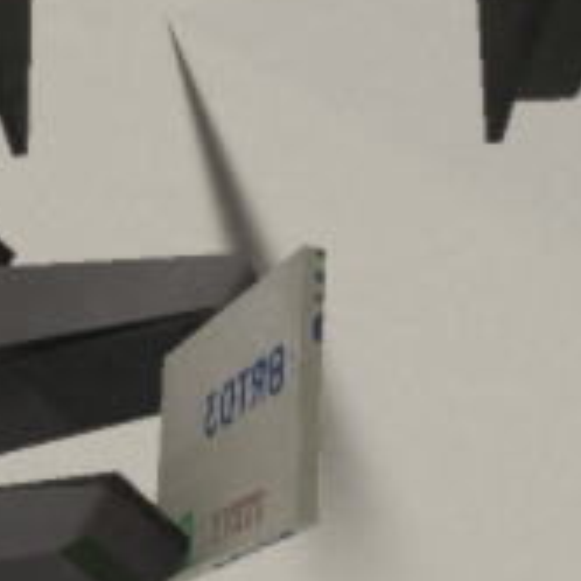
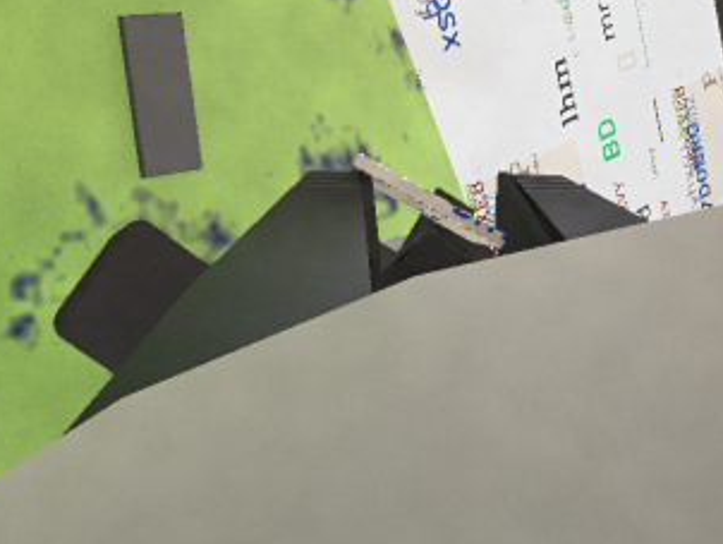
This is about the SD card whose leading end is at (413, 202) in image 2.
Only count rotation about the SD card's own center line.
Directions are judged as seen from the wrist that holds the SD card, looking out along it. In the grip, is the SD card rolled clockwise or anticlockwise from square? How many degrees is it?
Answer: 28.0° clockwise
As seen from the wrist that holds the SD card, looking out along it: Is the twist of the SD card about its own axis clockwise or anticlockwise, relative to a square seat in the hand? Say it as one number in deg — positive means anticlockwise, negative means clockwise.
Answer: -28.0
